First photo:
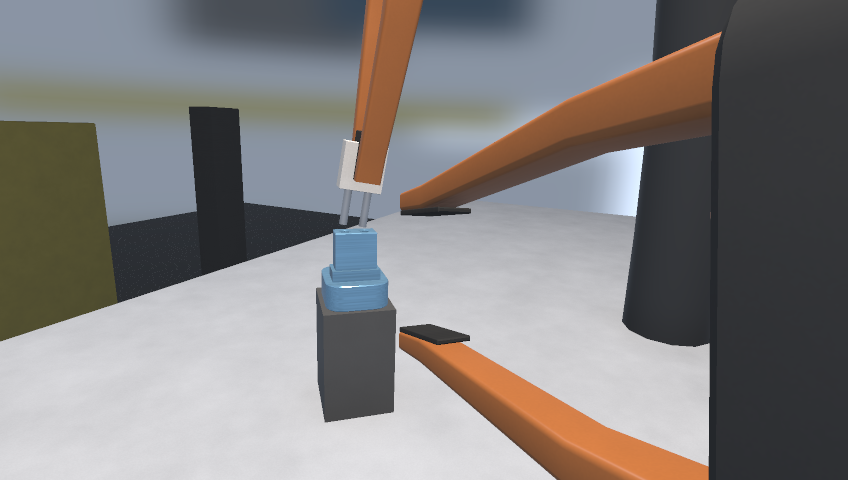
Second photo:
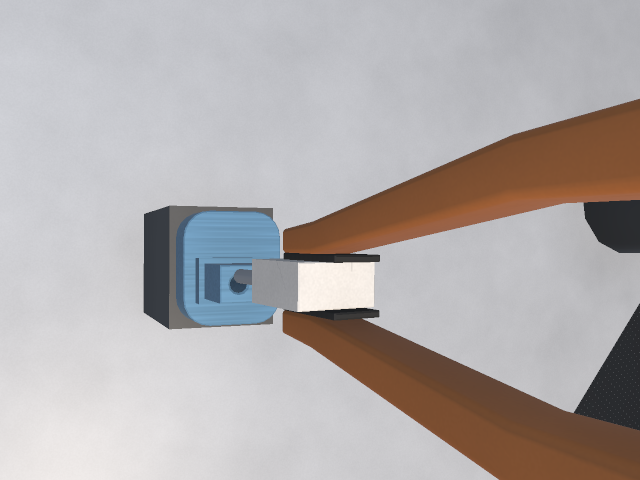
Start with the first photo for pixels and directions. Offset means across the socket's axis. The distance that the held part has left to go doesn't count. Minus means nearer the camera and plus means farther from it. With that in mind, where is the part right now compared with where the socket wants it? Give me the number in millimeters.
+2.7 mm
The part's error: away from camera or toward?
Away from the camera.
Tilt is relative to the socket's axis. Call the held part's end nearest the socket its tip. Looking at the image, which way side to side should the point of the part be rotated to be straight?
Right
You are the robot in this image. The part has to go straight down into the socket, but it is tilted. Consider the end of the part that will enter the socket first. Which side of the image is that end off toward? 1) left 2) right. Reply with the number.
1
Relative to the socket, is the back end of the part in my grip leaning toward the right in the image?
Yes
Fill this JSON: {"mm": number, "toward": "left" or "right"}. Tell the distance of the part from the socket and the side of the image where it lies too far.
{"mm": 1.2, "toward": "left"}
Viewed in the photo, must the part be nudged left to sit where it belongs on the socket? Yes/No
No
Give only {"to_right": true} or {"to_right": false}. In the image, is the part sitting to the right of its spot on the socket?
{"to_right": false}
